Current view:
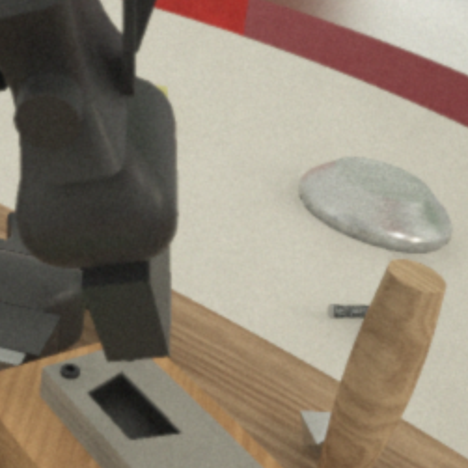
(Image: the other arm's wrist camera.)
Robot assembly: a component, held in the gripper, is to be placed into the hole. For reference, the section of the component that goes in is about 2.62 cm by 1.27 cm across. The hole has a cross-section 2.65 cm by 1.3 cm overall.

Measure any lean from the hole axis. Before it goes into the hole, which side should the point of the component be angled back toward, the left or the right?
It should be angled back toward the left.
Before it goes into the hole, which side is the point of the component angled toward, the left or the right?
It's angled toward the right.
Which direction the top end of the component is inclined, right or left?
It is inclined to the left.
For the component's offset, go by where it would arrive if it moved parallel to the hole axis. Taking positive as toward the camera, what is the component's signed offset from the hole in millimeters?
-2.9 mm
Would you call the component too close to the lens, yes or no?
No
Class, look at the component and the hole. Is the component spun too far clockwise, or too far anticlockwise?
clockwise
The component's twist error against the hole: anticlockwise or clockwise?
The twist error is clockwise.
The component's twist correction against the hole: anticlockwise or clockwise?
The twist correction is anticlockwise.
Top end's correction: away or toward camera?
away
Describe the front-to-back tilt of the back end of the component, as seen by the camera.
Leaning toward the camera
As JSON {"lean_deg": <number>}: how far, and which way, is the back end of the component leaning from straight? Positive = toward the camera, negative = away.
{"lean_deg": 17}
